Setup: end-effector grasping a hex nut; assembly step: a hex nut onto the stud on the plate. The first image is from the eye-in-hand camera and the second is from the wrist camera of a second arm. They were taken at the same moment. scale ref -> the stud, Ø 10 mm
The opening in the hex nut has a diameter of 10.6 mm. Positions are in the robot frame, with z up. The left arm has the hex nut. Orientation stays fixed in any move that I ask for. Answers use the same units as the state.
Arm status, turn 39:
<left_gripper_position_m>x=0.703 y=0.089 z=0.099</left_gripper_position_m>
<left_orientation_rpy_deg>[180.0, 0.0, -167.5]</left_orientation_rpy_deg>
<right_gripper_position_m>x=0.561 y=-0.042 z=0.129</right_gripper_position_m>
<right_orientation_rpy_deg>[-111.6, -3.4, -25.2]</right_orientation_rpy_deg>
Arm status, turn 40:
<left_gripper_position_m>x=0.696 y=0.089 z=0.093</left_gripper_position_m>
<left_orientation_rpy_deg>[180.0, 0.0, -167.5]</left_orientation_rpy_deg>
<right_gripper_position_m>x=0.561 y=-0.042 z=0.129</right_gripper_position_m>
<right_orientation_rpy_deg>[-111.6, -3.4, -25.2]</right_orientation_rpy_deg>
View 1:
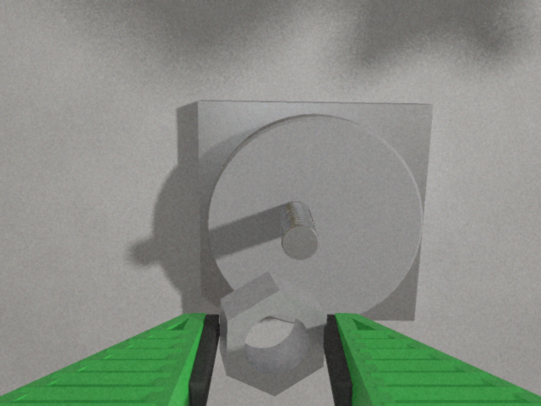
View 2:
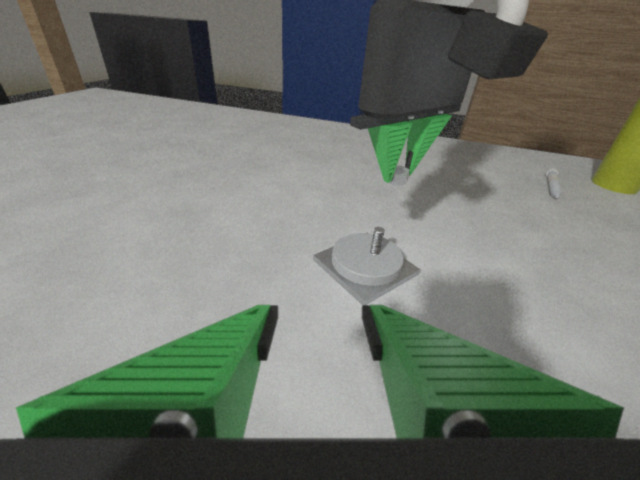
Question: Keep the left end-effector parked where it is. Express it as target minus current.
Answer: x=0.000 y=0.000 z=0.000

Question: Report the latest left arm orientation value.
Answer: [180.0, 0.0, -167.5]
